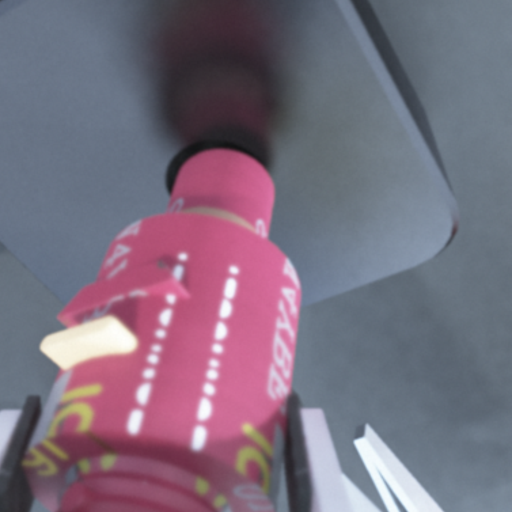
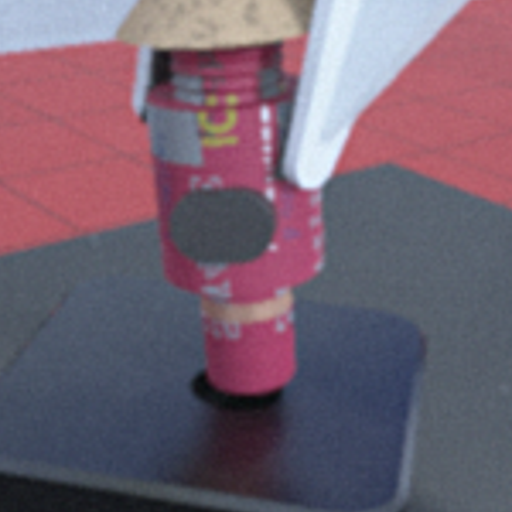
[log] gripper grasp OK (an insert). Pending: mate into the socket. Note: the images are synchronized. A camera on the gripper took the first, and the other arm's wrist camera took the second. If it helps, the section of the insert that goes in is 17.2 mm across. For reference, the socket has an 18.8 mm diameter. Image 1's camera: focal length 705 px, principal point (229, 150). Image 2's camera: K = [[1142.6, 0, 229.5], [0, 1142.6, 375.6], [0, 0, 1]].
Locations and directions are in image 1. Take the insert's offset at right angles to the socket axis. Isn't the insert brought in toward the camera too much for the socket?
Yes

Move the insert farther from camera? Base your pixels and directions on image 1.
Yes

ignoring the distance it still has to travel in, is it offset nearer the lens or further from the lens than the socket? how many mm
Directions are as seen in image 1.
nearer the lens, 2.0 mm

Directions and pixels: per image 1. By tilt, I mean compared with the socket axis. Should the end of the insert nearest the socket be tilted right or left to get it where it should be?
left

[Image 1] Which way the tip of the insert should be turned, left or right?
It should be turned to the left.

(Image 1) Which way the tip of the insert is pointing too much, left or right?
It points too much to the right.

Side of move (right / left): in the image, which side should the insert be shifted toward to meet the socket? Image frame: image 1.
Left

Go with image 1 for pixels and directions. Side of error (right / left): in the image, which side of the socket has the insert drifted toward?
Right

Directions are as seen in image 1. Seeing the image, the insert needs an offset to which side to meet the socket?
The left

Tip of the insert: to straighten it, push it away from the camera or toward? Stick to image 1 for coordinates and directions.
Away
